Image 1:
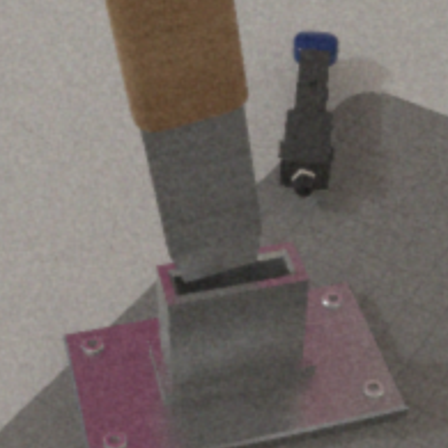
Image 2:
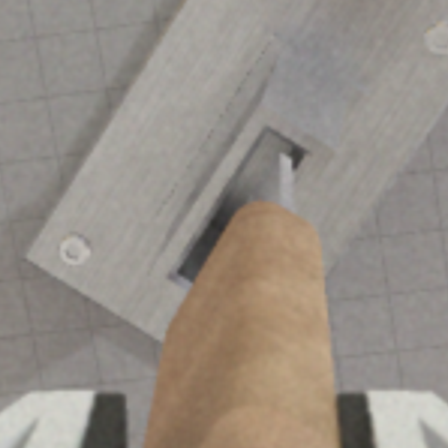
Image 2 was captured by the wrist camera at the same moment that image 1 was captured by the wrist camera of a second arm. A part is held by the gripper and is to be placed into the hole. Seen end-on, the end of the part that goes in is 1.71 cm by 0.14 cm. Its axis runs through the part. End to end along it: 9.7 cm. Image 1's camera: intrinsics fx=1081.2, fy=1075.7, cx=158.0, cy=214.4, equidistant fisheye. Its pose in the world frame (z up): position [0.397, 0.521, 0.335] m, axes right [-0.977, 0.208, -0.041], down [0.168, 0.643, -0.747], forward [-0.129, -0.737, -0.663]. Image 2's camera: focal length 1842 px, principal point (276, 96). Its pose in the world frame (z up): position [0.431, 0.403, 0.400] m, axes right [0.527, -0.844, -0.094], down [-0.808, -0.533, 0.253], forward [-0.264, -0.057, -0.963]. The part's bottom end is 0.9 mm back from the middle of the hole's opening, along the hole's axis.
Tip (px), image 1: (220, 270)
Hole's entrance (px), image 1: (232, 272)
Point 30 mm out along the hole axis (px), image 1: (232, 141)
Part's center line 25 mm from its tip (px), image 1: (200, 163)
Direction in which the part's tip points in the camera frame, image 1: [0.17, 0.74, 0.65]
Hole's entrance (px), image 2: (239, 217)
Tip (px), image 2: (248, 205)
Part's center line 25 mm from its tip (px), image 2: (244, 260)
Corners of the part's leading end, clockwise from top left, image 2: (275, 153), (280, 156), (221, 255), (216, 252)
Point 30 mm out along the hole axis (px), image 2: (205, 311)
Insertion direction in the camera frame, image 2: [0.09, -0.25, 0.96]
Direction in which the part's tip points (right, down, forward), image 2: [0.00, -0.17, 0.99]
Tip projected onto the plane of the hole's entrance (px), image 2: (249, 202)
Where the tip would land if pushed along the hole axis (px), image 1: (220, 274)

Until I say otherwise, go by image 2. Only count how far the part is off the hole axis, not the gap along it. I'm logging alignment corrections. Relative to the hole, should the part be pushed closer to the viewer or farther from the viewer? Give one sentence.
It should be pushed farther from the viewer.

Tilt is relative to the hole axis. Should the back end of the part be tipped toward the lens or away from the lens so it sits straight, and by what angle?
Away from the lens, 6°

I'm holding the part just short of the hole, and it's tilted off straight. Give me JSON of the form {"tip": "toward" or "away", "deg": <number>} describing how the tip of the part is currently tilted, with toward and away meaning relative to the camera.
{"tip": "away", "deg": 6}

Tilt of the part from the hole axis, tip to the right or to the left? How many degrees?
3° left

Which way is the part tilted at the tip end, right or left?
Left

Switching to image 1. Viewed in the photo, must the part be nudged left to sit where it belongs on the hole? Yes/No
No

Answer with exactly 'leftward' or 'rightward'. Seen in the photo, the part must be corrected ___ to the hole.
rightward
